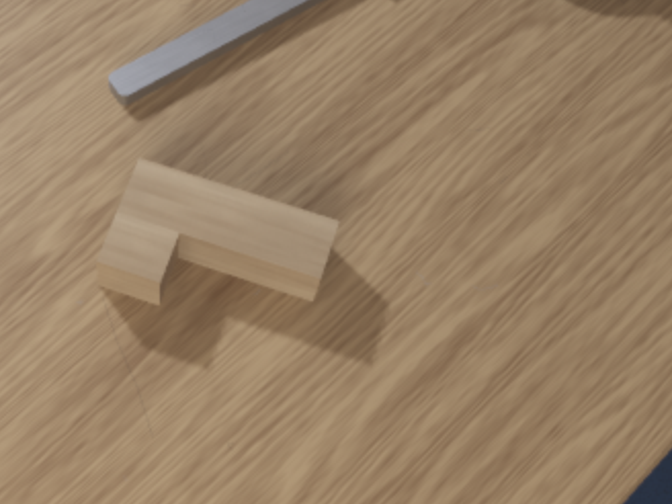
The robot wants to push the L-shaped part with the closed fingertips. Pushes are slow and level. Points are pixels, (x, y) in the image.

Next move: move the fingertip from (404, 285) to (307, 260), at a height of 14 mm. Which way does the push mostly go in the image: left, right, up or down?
left

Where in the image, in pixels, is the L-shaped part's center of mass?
(207, 235)

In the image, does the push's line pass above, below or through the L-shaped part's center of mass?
Through it

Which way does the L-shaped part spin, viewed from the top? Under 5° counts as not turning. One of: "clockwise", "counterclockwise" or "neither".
neither
